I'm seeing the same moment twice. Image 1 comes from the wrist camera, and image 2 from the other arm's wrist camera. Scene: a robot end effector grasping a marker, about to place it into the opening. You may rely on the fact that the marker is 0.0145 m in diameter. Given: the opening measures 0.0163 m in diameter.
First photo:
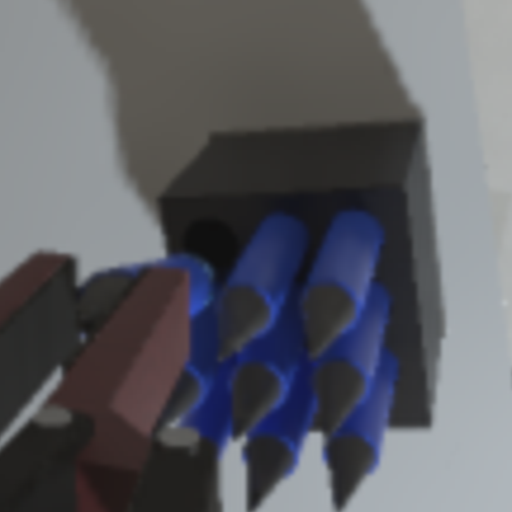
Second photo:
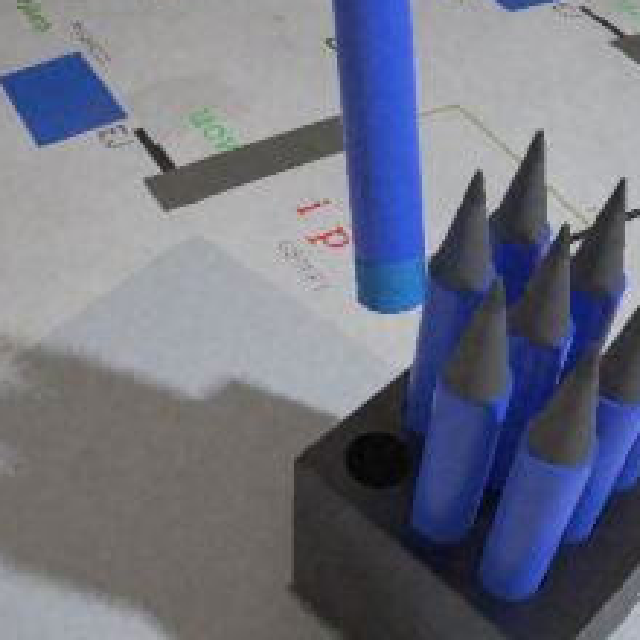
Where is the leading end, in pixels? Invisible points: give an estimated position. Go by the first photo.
(185, 284)
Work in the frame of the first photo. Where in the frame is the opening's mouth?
(210, 244)
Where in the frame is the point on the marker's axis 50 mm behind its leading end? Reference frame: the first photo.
(152, 296)
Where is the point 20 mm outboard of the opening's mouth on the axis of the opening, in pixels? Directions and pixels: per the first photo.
(192, 270)
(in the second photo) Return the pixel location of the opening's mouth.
(378, 459)
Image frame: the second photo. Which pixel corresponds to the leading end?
(392, 300)
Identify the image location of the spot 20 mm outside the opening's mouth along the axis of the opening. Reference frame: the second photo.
(385, 407)
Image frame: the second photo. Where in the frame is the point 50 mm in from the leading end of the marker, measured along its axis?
(376, 62)
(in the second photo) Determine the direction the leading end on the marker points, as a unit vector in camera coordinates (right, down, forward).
[0.10, 0.84, 0.54]
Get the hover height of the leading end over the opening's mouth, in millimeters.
45 mm
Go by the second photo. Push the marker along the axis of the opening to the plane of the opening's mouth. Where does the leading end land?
(376, 430)
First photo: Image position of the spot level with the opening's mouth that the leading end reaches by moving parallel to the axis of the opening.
(227, 223)
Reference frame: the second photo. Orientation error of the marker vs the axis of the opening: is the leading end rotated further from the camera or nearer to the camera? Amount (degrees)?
nearer, 19°
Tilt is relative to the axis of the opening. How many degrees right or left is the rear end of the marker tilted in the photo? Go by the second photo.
9° left.
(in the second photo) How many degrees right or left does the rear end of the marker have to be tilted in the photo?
9° right.
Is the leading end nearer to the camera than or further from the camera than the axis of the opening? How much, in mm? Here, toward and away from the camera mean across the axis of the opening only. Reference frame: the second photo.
further, 8 mm
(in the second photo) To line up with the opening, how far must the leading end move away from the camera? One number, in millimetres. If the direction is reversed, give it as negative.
-8
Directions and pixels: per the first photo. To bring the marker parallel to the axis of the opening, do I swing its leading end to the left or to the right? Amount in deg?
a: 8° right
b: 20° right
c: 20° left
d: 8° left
a
